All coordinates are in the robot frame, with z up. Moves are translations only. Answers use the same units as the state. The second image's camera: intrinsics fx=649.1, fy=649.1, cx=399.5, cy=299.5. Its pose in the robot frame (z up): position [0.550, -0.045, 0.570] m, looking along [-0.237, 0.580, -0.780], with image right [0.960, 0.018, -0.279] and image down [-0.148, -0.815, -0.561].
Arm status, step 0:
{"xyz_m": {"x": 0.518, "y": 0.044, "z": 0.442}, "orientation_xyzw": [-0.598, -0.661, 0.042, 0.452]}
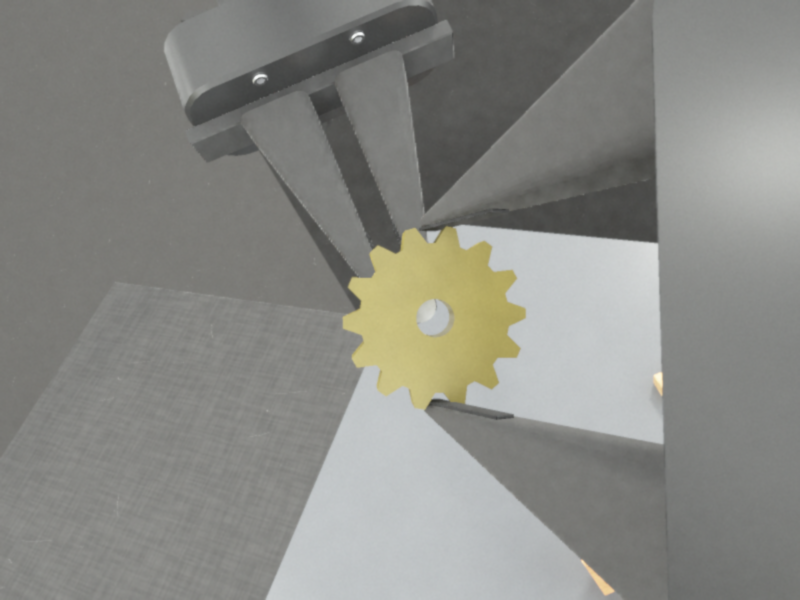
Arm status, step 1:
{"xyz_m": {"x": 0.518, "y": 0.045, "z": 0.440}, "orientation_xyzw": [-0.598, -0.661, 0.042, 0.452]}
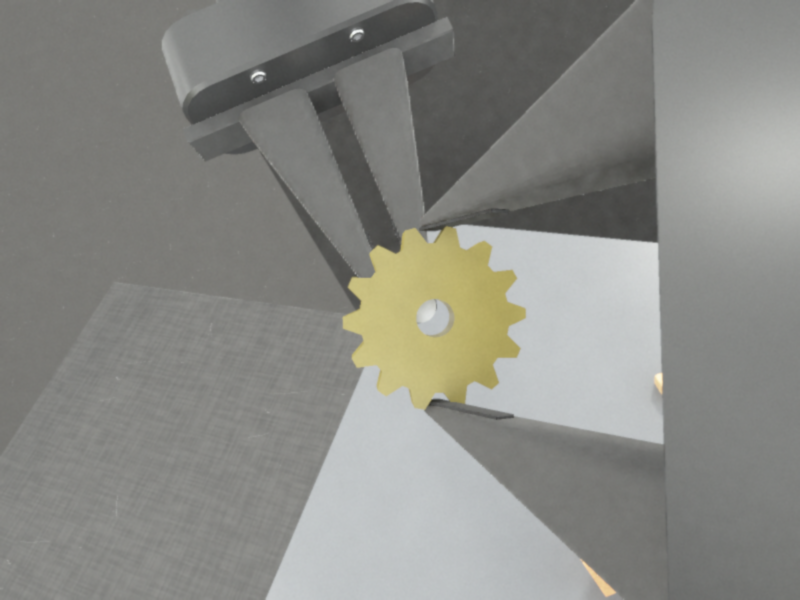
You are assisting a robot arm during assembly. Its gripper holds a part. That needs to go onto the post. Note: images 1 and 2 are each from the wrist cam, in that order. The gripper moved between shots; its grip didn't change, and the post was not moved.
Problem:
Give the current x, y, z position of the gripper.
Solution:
{"x": 0.518, "y": 0.045, "z": 0.440}
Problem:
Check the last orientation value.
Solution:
[-0.598, -0.661, 0.042, 0.452]
